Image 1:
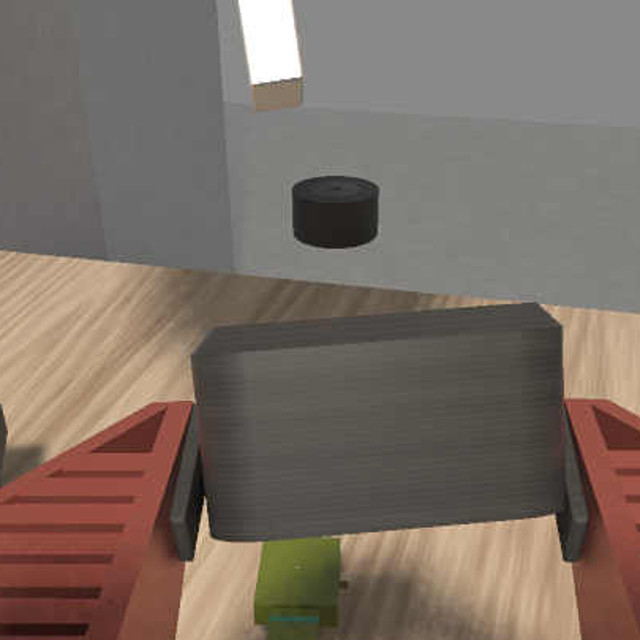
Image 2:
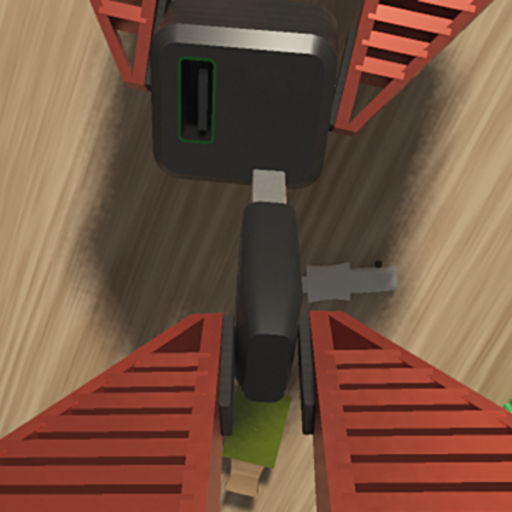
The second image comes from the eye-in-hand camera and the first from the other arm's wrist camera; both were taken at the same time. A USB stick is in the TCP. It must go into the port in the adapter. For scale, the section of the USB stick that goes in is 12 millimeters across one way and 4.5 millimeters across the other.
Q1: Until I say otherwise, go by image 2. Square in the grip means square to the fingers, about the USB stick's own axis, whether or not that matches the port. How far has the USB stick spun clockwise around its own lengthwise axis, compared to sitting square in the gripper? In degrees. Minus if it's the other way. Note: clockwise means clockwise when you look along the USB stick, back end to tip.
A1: 6
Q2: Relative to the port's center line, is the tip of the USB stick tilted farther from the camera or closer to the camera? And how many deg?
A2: 3° farther
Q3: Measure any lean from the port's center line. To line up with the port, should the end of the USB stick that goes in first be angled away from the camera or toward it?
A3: toward
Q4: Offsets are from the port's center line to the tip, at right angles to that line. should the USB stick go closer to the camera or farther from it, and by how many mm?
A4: closer to the camera, 4.6 mm
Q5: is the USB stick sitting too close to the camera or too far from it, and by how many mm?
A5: too far from the camera, 4.6 mm
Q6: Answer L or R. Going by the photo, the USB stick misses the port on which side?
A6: R
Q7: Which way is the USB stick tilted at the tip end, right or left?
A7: Left
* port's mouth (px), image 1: [449, 309]
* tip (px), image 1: [278, 97]
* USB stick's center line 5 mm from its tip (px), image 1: [268, 32]
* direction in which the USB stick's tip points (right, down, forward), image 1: [0.15, 0.95, 0.29]
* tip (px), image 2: [264, 209]
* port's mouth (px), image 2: [196, 101]
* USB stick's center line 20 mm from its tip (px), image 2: [265, 284]
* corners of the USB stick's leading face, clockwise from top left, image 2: [253, 168], [284, 171], [275, 246], [246, 244]
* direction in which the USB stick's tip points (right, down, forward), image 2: [0.03, -0.70, 0.71]
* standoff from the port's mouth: 18.7 mm
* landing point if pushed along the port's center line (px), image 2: [272, 150]
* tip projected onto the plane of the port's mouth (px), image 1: [296, 322]
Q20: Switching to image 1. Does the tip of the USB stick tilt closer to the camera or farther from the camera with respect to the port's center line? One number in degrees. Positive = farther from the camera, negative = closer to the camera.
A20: 3
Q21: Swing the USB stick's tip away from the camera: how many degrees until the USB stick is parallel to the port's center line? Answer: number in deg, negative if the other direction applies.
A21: -3
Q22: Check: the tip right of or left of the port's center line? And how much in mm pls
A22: 13.4 mm left
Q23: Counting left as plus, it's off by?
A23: 13.4 mm
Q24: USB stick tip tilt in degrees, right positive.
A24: 4
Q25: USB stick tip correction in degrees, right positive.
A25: -4
